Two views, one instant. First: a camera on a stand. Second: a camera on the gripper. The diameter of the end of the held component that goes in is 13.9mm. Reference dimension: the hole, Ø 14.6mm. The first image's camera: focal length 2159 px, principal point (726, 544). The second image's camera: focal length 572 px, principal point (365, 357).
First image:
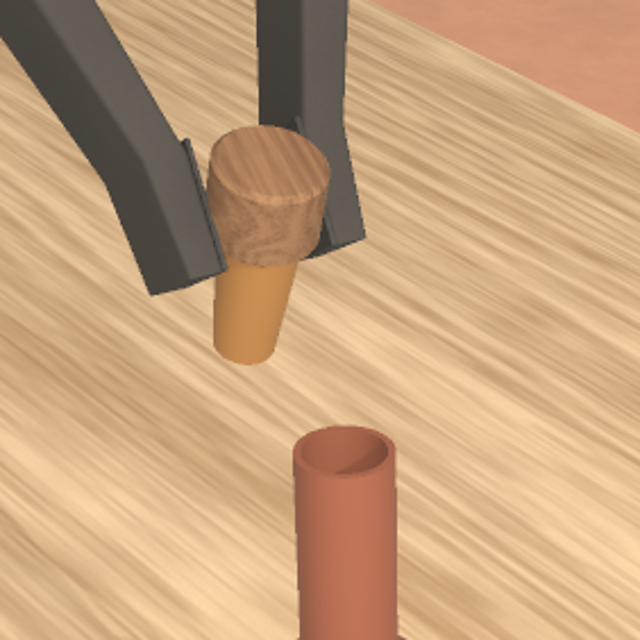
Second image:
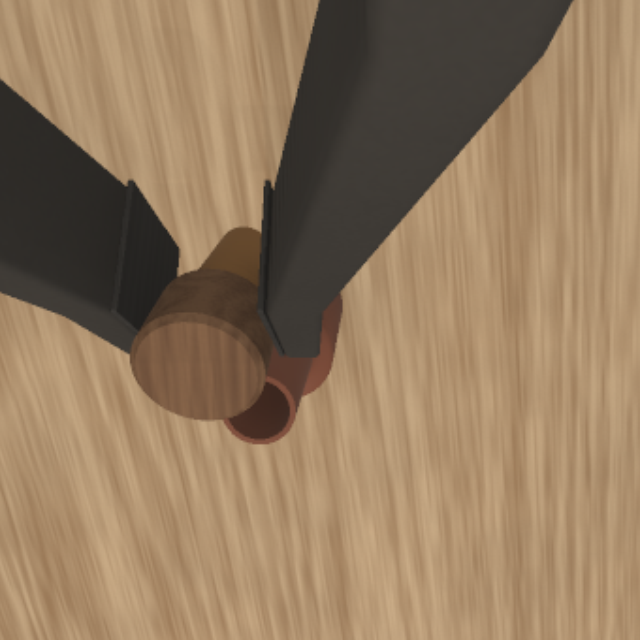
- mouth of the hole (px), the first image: (344, 451)
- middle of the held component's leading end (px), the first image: (244, 343)
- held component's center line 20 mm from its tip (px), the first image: (256, 260)
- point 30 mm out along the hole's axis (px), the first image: (340, 291)
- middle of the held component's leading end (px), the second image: (246, 251)
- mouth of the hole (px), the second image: (258, 410)
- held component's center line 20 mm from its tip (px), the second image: (227, 299)
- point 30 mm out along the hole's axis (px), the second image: (228, 471)
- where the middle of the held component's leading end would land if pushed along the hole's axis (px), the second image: (249, 250)
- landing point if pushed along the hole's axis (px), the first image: (245, 360)
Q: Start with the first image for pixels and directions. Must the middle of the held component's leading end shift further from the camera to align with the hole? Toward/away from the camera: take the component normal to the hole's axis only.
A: no
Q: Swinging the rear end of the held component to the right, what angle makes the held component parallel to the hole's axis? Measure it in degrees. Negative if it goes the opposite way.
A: -8
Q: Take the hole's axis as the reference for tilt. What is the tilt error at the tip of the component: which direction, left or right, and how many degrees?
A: Left, 8°
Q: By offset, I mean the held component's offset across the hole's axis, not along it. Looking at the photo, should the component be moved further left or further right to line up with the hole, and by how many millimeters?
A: Further right, 16 mm
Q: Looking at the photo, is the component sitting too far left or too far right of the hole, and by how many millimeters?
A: Too far left, 16 mm
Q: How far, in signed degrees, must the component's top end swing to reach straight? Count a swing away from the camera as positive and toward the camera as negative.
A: +17°
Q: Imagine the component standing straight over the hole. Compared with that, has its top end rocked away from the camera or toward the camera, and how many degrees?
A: Toward the camera, 17 degrees.
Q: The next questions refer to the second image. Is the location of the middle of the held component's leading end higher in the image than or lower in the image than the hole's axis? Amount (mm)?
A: 36 mm higher
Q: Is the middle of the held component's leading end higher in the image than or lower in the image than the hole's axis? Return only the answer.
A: higher
